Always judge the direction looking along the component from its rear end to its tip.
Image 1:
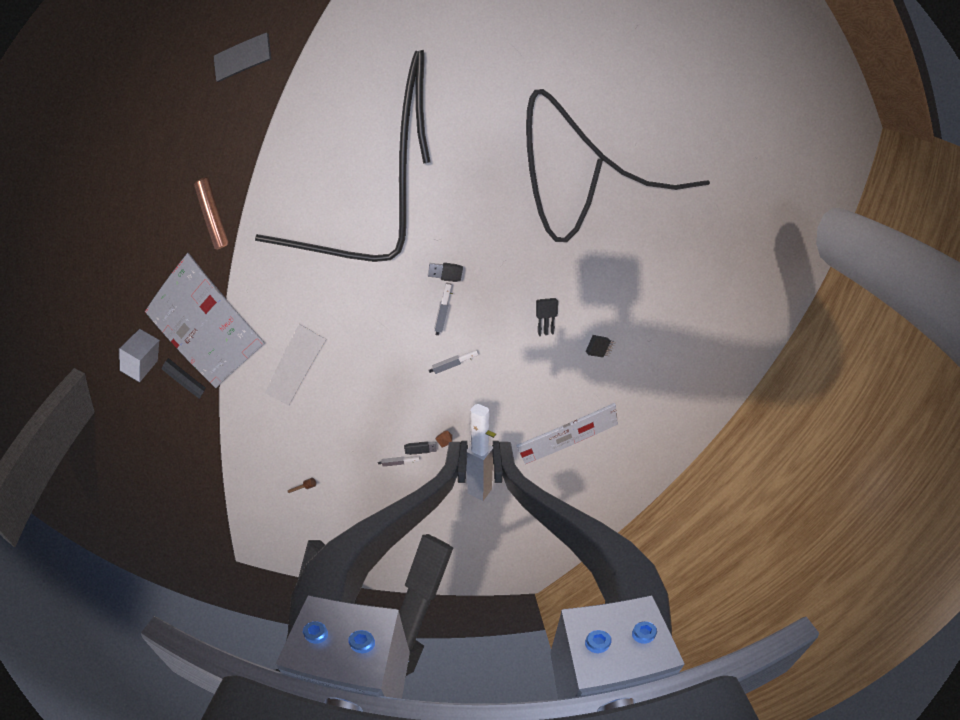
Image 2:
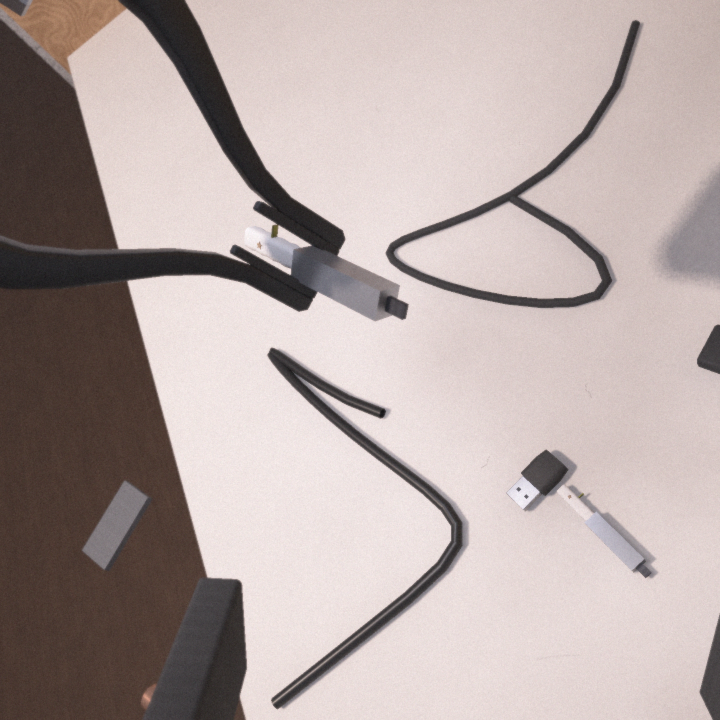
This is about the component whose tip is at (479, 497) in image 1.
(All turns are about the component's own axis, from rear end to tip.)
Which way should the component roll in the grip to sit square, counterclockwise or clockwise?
counterclockwise
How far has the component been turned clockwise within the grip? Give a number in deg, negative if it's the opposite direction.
32
